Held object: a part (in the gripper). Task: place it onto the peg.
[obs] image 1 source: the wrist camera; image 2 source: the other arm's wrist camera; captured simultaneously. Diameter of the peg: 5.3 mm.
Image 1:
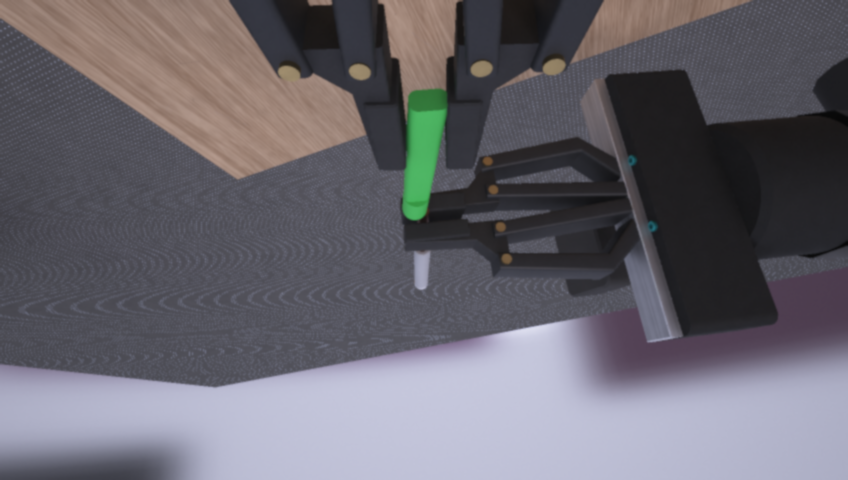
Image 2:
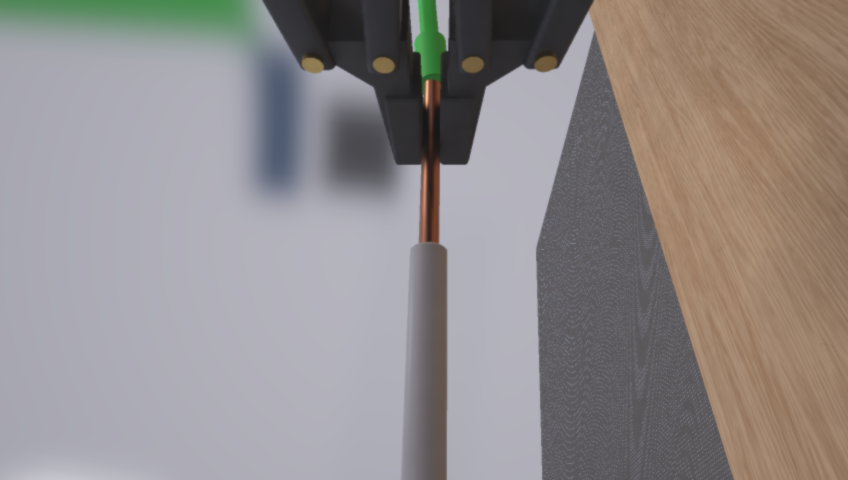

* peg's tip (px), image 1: (423, 211)
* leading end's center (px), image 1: (414, 208)
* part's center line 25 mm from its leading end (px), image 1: (417, 187)
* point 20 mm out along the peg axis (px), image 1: (423, 192)
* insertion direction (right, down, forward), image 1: [-0.01, 0.32, 0.95]
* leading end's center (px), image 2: (433, 86)
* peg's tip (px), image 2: (432, 85)
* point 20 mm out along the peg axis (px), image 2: (433, 38)
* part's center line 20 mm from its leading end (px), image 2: (429, 38)
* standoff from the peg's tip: 3.3 mm
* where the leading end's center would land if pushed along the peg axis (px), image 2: (433, 94)
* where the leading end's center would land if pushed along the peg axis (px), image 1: (414, 211)

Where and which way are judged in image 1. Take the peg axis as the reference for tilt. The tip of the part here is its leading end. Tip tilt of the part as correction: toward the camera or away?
As correction, the tip should be tilted 4° toward the camera.

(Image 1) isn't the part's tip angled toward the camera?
no

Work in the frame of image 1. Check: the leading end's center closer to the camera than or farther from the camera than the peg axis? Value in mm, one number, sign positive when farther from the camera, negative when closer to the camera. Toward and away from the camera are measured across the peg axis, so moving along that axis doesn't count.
-0.2

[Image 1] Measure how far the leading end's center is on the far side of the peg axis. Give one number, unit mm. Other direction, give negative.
-0.2

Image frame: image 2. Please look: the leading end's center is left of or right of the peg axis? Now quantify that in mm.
0.4 mm right
